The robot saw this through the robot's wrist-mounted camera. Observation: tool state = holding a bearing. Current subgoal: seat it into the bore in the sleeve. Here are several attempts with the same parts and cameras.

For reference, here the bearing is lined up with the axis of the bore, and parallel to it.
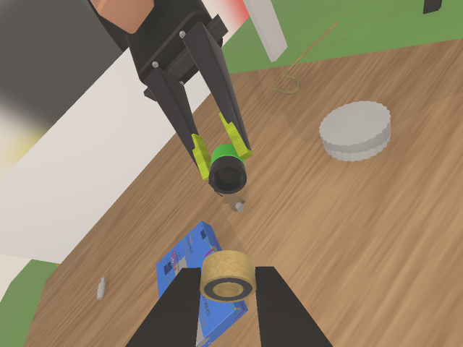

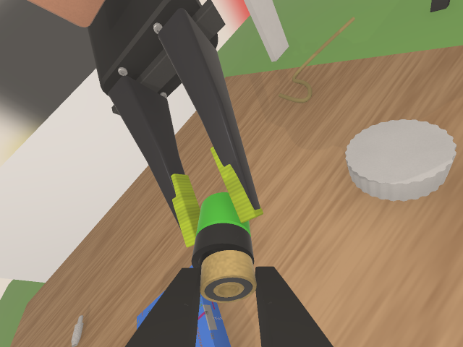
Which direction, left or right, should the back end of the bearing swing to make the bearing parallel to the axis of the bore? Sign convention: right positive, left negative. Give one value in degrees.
-4
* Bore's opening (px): (223, 262)
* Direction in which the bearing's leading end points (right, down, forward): [-0.09, -0.53, 0.84]

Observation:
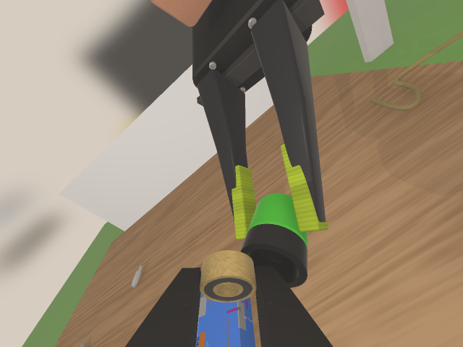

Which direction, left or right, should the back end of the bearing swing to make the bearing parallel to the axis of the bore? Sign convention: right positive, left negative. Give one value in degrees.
-22
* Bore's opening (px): (271, 266)
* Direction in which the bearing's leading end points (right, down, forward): [-0.02, -0.53, 0.85]
